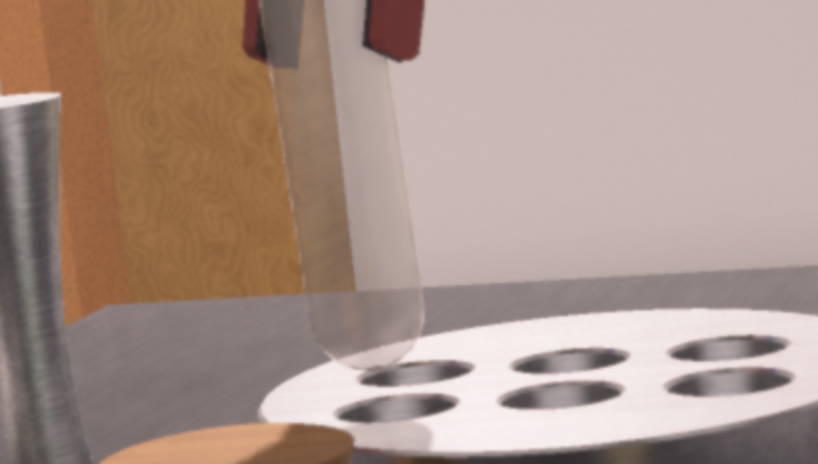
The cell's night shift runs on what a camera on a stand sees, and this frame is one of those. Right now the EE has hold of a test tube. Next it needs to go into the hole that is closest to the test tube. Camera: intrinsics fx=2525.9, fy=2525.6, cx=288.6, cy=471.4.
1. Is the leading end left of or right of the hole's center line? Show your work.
Leading end at [375, 368], hole at [396, 407]
Gap along the axis ≈ 10.9 mm
Pushed straight in, it lands at [380, 414]
Its miss has a component of 16.8 px left
Scale that way ≈ 4.33 px/mm
Offset = 16.8 / 4.33 = 3.9 mm
Answer: left
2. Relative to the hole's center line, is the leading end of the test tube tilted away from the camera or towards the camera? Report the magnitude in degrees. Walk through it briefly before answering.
If it were straight, the test tube would be seen about 79° from end-on
It's seen about 80° from end-on
Its back end leans 80 - 79 = 1° away from the camera, so its leading end points towards the camera
Answer: 1 degree towards
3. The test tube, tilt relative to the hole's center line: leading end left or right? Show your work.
Leading end at [375, 368]
50 mm back along its center line: [342, 151]
If it were straight, that would be at [351, 150]
The difference has a component of 9.3 px left
At about 4.45 px/mm, that's 9.3 / 4.45 = 2.1 mm
Its back end leans asin(2.1 / 50) = 2° that way, so its leading end points right
Answer: right
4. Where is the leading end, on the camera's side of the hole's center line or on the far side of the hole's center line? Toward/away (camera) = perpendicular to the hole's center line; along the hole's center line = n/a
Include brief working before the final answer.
Leading end at [375, 368], hole at [396, 407]
Gap along the axis ≈ 10.9 mm
Pushed straight in, it lands at [380, 414]
Its miss has a component of 4.9 px towards the camera
Scale that way ≈ 0.92 px/mm
Offset = 4.9 / 0.92 = 5.3 mm
Answer: camera's side
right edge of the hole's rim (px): [455, 401]
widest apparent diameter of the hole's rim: 120 px
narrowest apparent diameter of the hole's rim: 25 px
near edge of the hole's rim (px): [397, 420]
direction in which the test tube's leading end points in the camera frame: [0.16, 0.97, 0.20]
